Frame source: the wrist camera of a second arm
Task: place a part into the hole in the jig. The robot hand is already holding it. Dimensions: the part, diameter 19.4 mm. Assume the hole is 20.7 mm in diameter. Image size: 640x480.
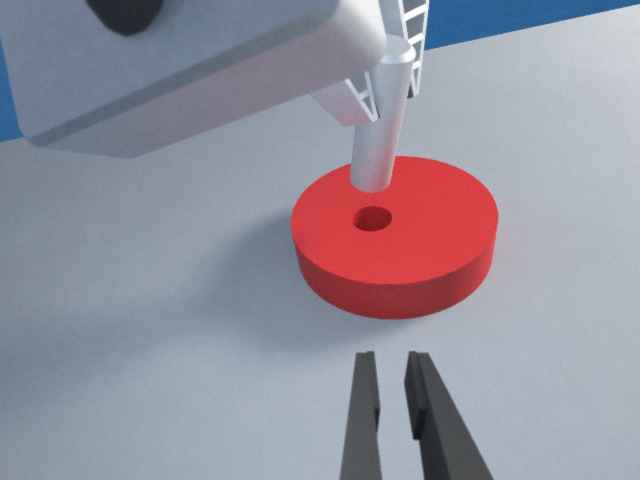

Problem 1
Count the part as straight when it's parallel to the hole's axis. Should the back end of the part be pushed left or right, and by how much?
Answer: Left, 9°
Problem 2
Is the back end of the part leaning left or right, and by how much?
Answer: Right, 9°
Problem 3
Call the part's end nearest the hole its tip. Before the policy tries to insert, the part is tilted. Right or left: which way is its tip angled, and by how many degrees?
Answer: Left, 9 degrees
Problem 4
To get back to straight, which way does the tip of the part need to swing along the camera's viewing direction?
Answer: Toward the camera
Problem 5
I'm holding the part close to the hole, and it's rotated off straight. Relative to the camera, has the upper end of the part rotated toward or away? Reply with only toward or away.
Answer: toward
